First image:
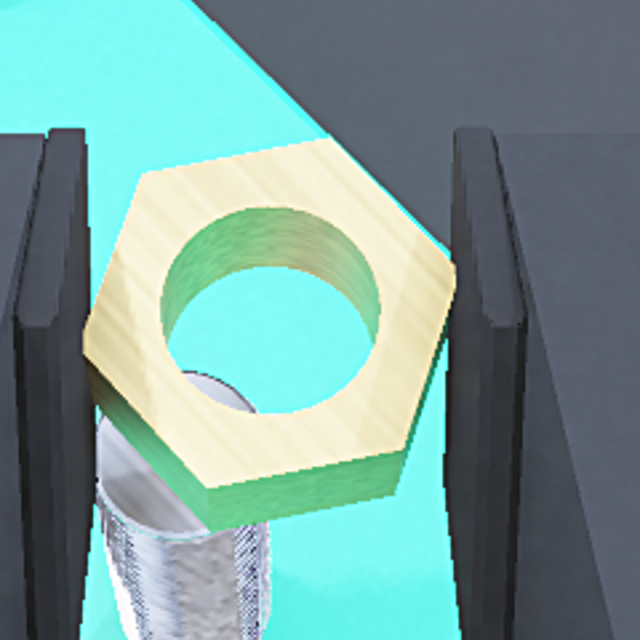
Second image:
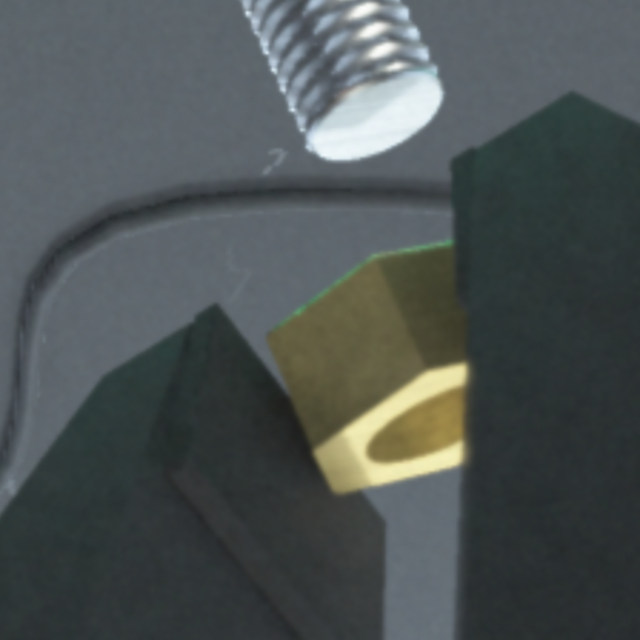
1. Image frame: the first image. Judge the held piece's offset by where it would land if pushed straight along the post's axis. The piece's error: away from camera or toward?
Away from the camera.

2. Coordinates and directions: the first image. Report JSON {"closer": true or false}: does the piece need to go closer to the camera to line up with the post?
{"closer": true}

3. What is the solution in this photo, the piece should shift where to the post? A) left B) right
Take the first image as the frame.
A

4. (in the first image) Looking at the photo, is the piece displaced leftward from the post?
No

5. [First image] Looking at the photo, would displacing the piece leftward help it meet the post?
Yes
